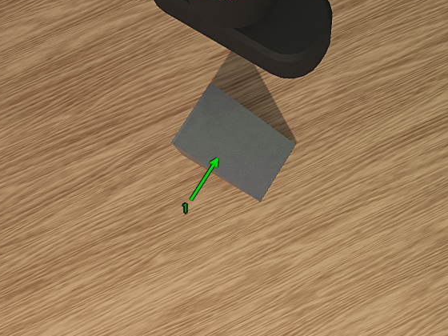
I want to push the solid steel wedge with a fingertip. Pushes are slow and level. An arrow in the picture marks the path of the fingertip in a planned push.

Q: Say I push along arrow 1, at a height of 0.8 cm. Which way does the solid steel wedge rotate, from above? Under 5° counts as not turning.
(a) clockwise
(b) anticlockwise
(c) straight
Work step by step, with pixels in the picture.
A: The push goes from (191, 199) to (217, 159).
In the picture, it goes mostly up.
The center of mass is at (225, 139).
The push's line passes through the center of mass.
Pushing up, through the center of mass, slides it with almost no turn.
Answer: c
